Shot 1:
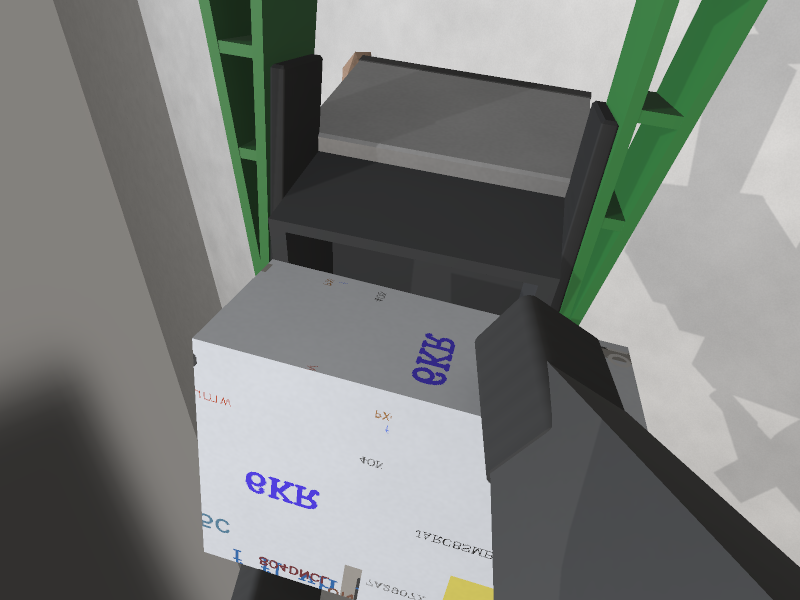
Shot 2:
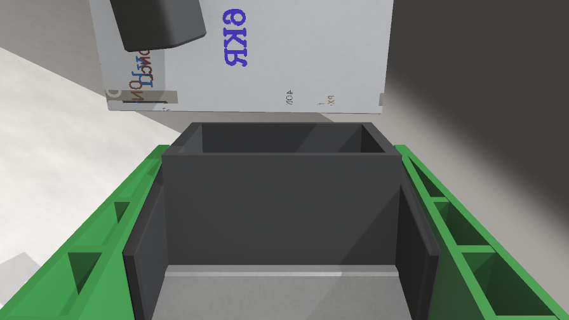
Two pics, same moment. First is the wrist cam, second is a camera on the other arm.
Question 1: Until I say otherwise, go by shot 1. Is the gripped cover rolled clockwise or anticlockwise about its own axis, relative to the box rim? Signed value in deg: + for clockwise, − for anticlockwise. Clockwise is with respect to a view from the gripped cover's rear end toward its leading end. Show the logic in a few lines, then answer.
Across its leading end, its midline runs from (269,364) to (581,448)
Matched to the box rim, that would run from (269,367) to (582,445)
So it's rolled about 2° clockwise
Answer: 2
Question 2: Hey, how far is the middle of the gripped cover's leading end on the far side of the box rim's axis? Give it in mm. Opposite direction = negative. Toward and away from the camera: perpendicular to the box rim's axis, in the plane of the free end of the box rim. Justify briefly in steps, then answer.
Shot 1: leading end at (420,404), box rim at (401,324)
Shot 2: leading end at (252,78), box rim at (281,136)
Let g be the gap along the axis, d the offset away from shot 1's camera, and s the offset to the right in shot 1
s ≈ 7.2 mm
In shot 1 it looks 11.6 mm out along the axis: 0.73 g + 0.68 d - 0.03 s = 11.6
In shot 2 it looks 13.4 mm out along the axis: 0.98 g + 0.21 d + 0.02 s = 13.4
Solving: g = 12.7 mm, d = 3.7 mm
Answer: 3.7
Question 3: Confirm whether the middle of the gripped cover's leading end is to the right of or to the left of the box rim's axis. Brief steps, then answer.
Leading end at (420,404), box rim at (401,324)
Gap along the axis ≈ 12.7 mm
Pushed straight on, it lands at (435,350)
Its miss has a component of 40.0 px to the right
Scale that way ≈ 5.54 px/mm
Offset = 40.0 / 5.54 = 7.2 mm
Answer: right
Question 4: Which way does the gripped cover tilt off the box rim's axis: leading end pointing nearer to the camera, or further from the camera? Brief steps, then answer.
If it were straight, the gripped cover would be seen about 54° from end-on
It's seen about 41° from end-on
Its rear end leans 54 - 41 = 13° nearer to the camera, so its leading end points further from the camera
Answer: further
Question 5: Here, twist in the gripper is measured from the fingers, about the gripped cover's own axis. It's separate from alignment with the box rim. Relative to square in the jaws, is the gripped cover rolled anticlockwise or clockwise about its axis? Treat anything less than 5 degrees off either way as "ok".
anticlockwise
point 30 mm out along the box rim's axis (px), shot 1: (349,471)
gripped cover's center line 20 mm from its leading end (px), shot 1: (392,498)
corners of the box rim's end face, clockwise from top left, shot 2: (192,122), (371,122), (402,155), (161,155)
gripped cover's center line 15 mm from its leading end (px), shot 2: (250,12)
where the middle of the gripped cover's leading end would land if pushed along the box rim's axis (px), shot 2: (253,132)
